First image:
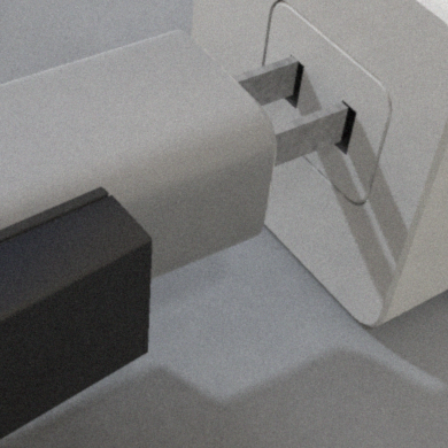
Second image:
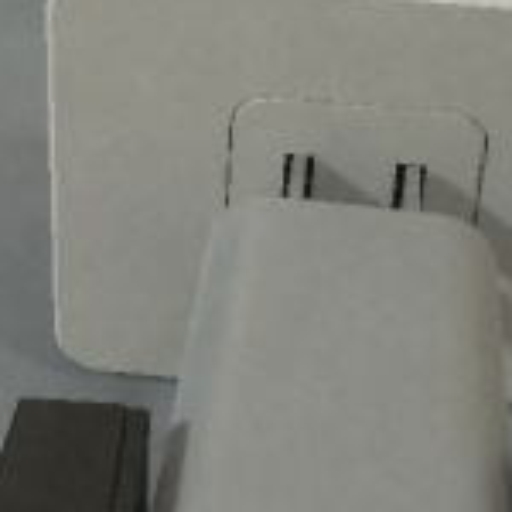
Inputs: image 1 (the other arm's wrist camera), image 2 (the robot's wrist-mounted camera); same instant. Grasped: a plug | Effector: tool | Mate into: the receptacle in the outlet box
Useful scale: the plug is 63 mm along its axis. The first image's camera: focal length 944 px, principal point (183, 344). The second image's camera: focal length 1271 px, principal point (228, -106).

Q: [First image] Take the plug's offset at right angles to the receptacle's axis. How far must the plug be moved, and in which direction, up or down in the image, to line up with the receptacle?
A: 1.0 mm down
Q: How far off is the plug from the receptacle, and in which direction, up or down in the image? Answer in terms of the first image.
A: 1.0 mm up
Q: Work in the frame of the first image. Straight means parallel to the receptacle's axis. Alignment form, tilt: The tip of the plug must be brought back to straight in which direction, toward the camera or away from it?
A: The tip must be brought back 2° away from the camera.
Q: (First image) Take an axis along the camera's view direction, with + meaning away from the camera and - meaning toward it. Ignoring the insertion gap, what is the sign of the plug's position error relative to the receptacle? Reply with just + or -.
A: -
